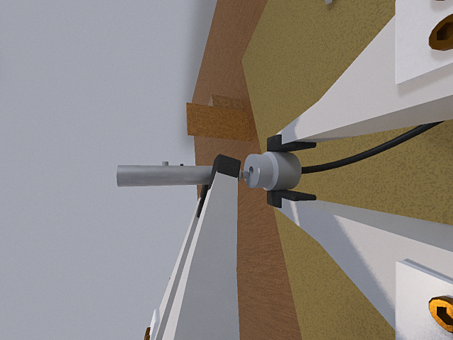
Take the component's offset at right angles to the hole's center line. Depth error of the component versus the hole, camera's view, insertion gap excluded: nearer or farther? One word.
farther
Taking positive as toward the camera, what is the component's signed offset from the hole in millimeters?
-2.2 mm
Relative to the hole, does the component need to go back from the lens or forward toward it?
Forward toward the lens, 2.2 mm.
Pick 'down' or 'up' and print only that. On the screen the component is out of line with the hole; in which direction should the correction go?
up
